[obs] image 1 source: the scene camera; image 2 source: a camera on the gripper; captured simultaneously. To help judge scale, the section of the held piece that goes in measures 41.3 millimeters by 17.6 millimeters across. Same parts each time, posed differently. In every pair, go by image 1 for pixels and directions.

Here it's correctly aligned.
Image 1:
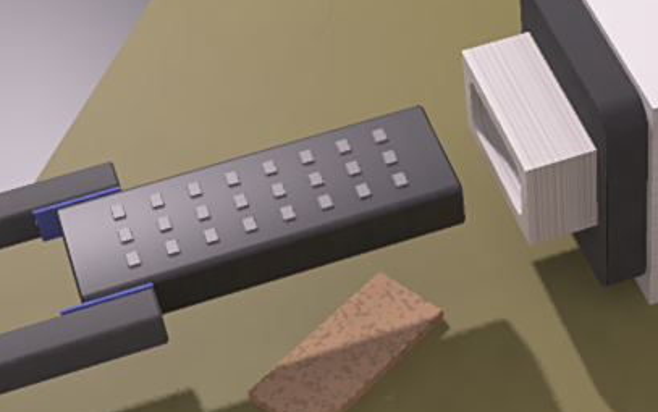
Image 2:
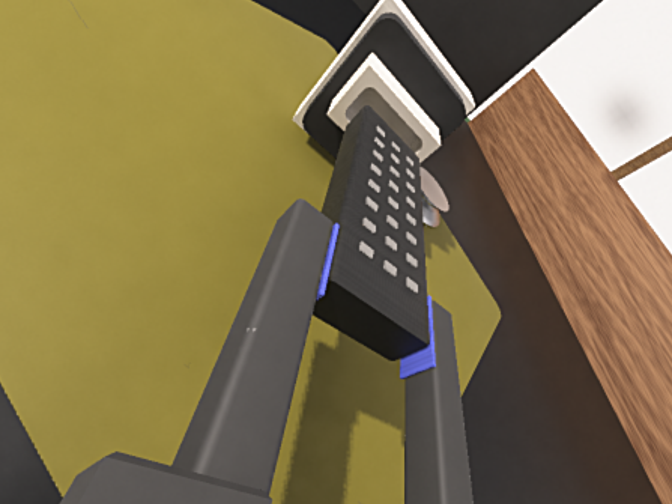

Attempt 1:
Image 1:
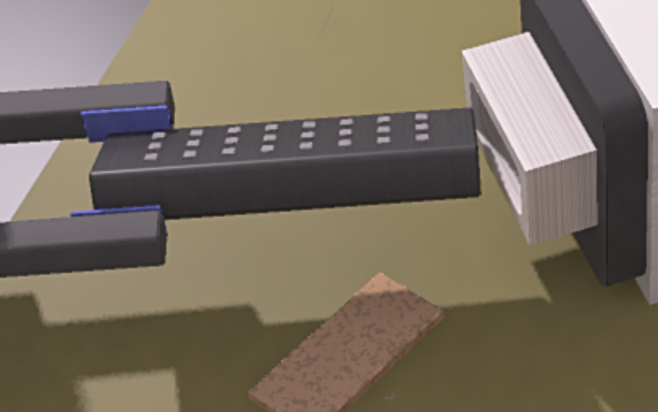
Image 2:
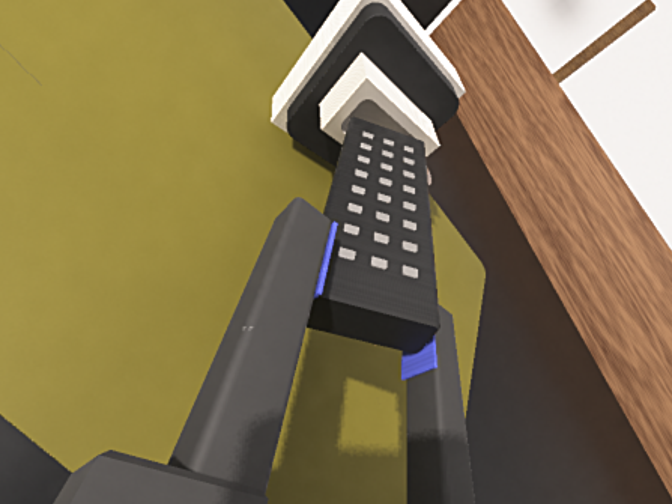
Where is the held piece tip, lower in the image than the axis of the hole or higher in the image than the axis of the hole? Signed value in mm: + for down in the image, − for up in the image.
-1

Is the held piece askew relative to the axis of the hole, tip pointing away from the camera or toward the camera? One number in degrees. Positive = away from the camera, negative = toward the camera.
-10

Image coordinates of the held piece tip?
[477, 151]

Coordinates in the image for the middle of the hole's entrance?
[495, 147]

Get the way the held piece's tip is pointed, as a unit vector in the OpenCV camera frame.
[1.00, -0.07, 0.04]
